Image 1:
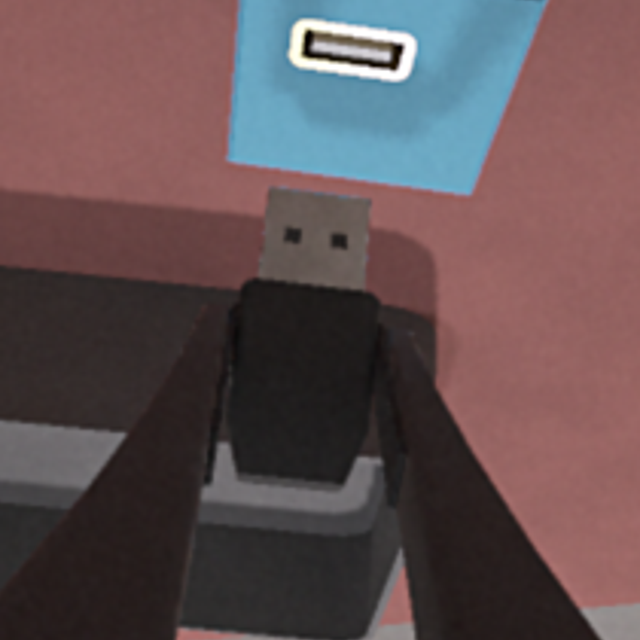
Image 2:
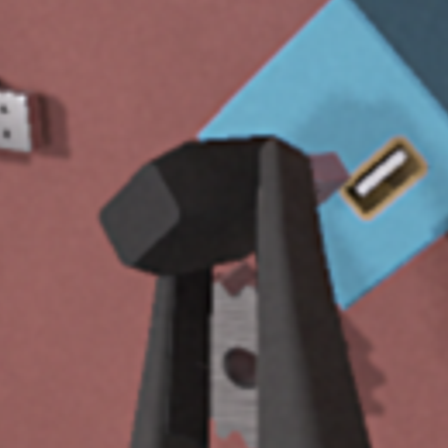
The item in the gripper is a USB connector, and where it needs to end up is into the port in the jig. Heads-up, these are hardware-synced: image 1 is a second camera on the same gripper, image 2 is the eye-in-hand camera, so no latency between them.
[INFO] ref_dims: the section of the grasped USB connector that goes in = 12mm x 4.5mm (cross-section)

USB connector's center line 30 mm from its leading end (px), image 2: x=158, y=212
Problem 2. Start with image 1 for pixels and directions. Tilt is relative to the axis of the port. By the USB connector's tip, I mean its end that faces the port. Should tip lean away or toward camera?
away
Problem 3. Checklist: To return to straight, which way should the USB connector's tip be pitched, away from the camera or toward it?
The tip should be pitched 17° away from the camera.
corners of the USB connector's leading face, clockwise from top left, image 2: x=280, y=201, x=336, y=150, x=353, y=178, x=296, y=228
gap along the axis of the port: 20 mm
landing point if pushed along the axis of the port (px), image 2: x=372, y=147
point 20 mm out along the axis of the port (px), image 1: x=341, y=176
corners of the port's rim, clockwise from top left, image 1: x=303, y=26, x=407, y=42, x=399, y=73, x=298, y=58
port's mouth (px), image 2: x=382, y=178
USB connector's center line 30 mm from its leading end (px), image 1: x=293, y=452
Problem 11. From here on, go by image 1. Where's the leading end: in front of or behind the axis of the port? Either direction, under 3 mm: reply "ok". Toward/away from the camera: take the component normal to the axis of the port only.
behind
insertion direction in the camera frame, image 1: [0.08, -0.86, 0.50]
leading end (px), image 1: x=318, y=198
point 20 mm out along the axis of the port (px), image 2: x=327, y=223
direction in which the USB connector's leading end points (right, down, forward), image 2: [0.60, -0.12, 0.79]
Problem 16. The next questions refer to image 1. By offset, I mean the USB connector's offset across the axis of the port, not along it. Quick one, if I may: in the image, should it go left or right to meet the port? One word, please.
right
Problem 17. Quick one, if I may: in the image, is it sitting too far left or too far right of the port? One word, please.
left
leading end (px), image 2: x=315, y=189
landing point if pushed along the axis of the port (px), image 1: x=330, y=74
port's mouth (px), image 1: x=352, y=50
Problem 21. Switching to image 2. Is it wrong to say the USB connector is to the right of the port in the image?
Yes
